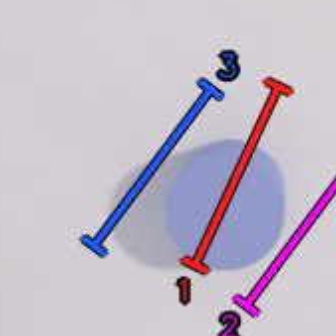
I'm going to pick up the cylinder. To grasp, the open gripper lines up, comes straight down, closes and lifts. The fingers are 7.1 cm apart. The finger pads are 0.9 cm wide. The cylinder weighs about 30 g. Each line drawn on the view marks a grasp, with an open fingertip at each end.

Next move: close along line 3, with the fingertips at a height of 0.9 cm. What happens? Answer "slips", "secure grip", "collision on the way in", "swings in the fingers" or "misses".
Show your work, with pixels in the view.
Open fingertips: (94, 245) and (210, 89)
Way in: clear.
Between the pads: nothing. They close 0.4 cm to the side of it.
Answer: misses
